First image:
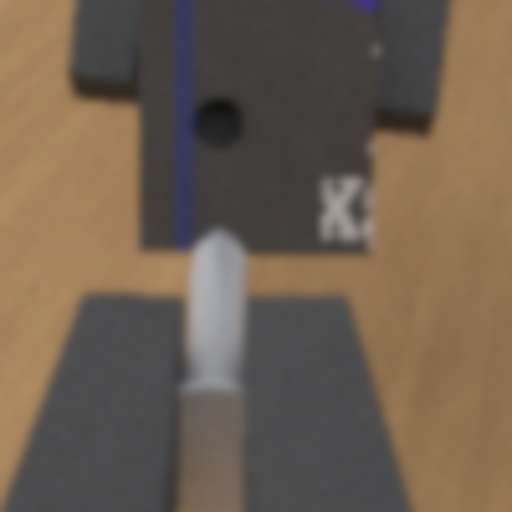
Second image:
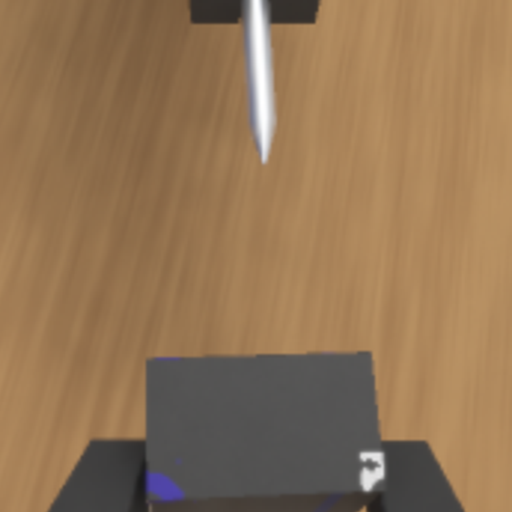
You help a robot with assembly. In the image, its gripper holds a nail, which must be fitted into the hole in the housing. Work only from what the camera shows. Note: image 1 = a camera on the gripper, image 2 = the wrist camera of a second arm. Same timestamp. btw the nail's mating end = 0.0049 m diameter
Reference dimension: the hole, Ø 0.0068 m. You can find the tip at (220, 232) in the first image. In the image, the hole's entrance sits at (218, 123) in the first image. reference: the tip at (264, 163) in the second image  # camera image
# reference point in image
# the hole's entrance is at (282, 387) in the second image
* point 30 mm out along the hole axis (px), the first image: (215, 208)
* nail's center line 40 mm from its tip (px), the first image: (212, 421)
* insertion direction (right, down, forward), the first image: [0.01, -0.20, 0.98]
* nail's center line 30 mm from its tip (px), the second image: (255, 10)
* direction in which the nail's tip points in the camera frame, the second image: [0.05, 0.92, -0.38]
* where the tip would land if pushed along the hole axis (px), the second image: (277, 387)
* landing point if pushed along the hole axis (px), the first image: (224, 123)
